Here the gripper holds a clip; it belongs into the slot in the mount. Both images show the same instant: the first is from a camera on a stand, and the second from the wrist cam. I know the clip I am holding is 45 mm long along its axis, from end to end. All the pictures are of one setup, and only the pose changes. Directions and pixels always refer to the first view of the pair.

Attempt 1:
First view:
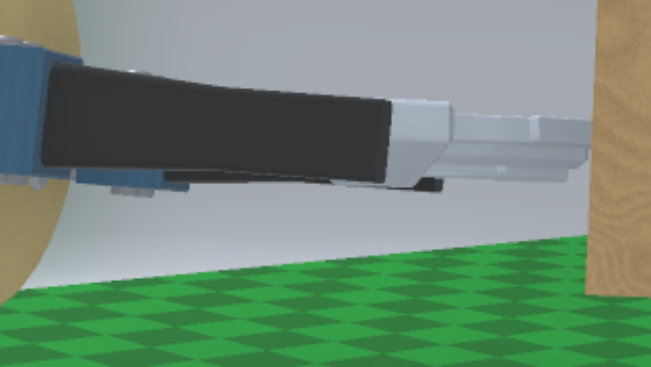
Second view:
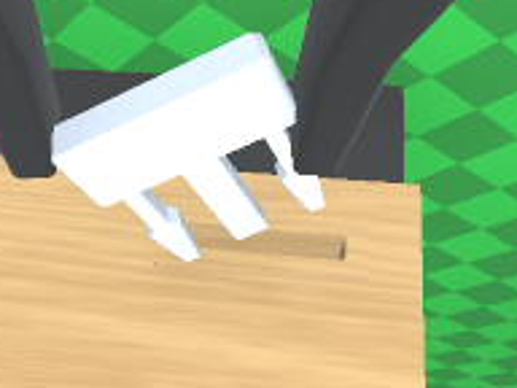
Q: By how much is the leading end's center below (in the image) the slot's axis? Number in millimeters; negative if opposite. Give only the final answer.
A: +1.0

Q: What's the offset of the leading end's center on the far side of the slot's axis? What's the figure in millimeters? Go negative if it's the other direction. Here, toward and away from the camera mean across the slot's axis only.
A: -1.9

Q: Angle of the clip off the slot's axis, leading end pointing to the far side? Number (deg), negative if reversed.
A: +20

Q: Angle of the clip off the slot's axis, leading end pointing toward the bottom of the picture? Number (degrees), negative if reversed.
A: 0

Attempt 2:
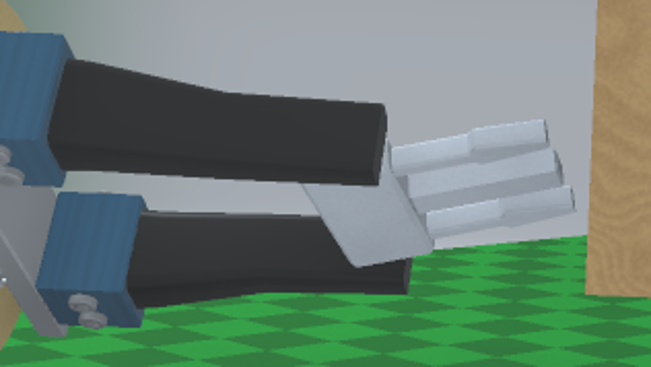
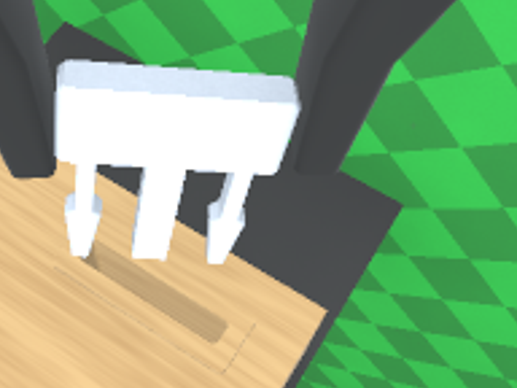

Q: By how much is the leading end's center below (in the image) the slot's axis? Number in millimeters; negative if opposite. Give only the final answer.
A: +4.0

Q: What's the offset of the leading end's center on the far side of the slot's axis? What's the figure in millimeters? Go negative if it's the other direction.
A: -2.9

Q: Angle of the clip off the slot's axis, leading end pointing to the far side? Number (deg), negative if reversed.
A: -2

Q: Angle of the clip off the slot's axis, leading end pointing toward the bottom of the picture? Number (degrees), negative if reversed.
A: -13

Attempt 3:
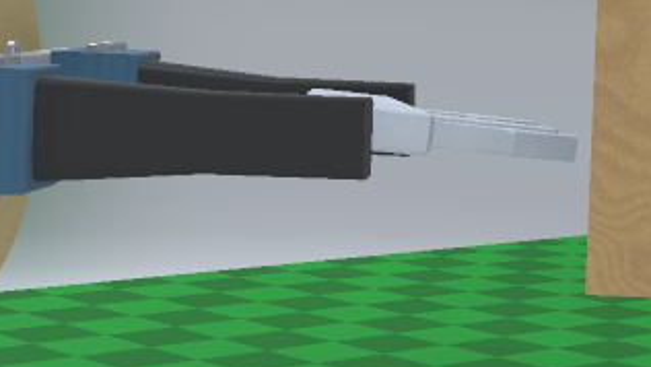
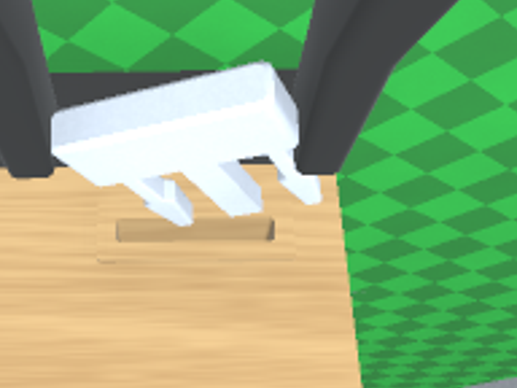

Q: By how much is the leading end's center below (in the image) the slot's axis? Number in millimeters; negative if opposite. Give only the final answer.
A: -0.9

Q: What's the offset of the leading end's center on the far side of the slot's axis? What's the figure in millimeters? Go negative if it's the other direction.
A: +9.7

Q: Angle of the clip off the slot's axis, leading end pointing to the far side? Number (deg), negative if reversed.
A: +24

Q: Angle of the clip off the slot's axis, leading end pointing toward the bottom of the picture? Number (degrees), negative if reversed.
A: +4
